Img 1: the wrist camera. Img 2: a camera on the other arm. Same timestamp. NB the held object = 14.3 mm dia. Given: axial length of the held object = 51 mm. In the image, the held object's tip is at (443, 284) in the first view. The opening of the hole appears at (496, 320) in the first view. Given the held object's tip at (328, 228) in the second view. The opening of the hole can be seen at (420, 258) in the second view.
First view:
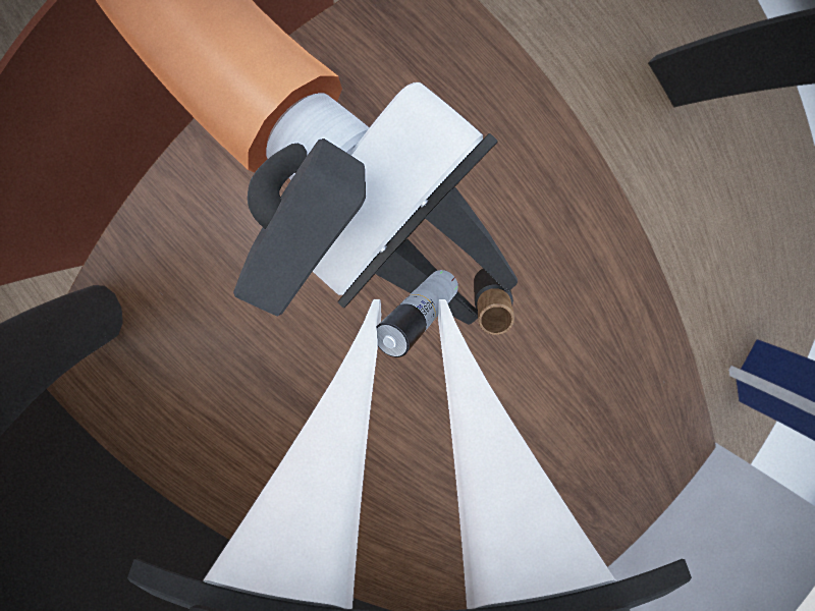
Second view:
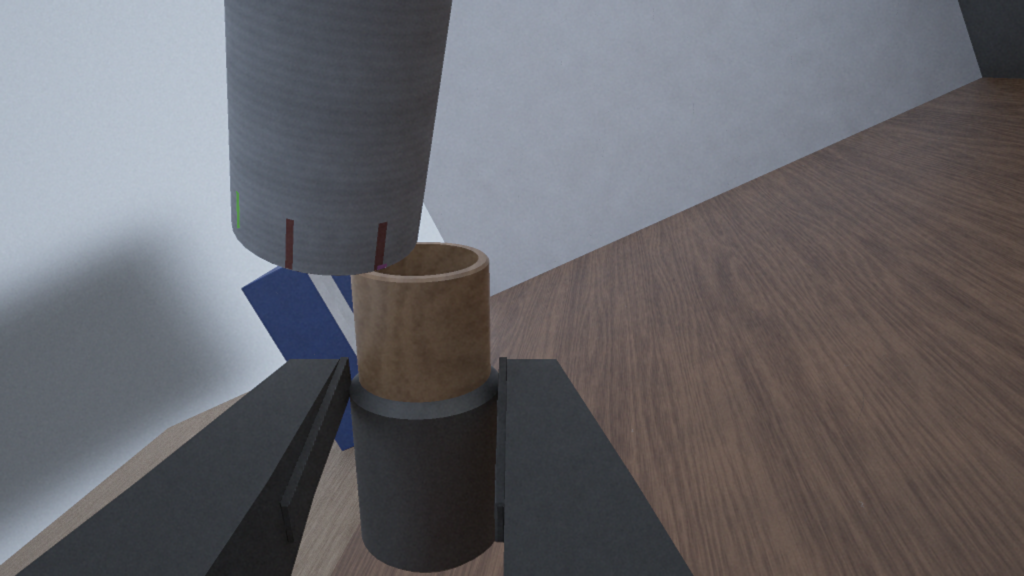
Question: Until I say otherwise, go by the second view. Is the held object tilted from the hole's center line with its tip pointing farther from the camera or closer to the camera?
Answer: Farther
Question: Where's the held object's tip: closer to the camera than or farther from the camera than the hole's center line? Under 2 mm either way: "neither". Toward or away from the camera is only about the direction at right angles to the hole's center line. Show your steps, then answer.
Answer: The second view: tip at (328, 228), hole at (420, 258)
The first view: tip at (443, 284), hole at (496, 320)
Let g be the gap along the axis, d the offset away from the second view's camera, and s the offset to the right in the second view
s ≈ -9.0 mm
In the second view it looks 2.7 mm out along the axis: 0.96 g + 0.27 d + 0.01 s = 2.7
In the first view it looks -21.5 mm across the axis (right is positive): 0.73 d - 0.68 s = -21.5
Solving: g = 13.5 mm, d = -37.8 mm
So: Closer
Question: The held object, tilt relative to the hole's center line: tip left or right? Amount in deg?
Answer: Left, 8 degrees
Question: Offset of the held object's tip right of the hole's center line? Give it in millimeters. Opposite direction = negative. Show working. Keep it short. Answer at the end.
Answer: Tip at (328, 228), hole at (420, 258)
Gap along the axis ≈ 13.6 mm
Pushed straight in, it lands at (341, 382)
Its miss has a component of 80.9 px left
Scale that way ≈ 8.95 px/mm
Offset = 80.9 / 8.95 = 9.0 mm
So: -9.0
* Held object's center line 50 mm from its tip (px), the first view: (390, 341)
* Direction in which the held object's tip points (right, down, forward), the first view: [0.45, -0.46, 0.77]
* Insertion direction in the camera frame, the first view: [0.13, -0.52, 0.85]
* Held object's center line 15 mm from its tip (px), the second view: (339, 37)
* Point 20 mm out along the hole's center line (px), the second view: (413, 112)
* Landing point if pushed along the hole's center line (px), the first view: (445, 271)
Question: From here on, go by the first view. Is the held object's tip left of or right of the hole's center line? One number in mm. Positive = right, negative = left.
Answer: -25.3
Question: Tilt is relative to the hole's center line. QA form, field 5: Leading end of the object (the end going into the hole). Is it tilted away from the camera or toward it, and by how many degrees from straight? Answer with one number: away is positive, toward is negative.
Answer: 3°
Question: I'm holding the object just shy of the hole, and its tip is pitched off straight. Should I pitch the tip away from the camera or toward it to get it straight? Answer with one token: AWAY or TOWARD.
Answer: TOWARD
